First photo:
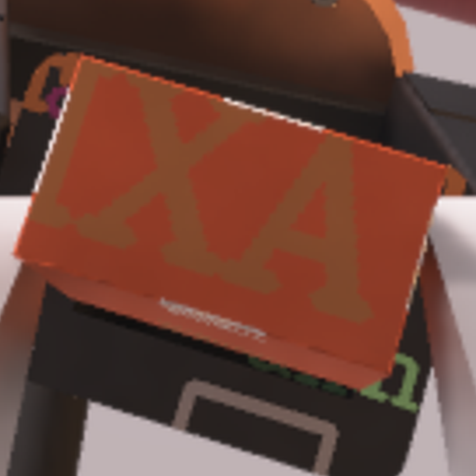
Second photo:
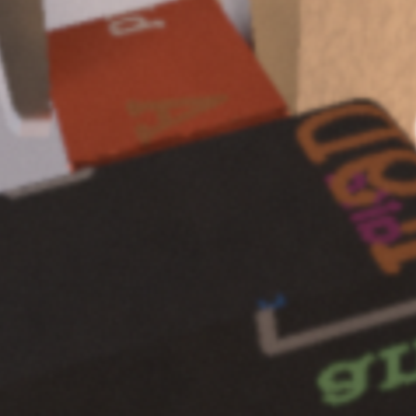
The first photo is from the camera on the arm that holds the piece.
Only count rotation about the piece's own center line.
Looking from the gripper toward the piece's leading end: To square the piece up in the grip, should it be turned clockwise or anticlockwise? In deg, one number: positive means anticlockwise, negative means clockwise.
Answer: 17

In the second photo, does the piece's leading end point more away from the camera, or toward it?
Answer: toward

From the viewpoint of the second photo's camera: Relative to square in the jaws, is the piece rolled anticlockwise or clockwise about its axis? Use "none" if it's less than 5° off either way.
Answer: anticlockwise
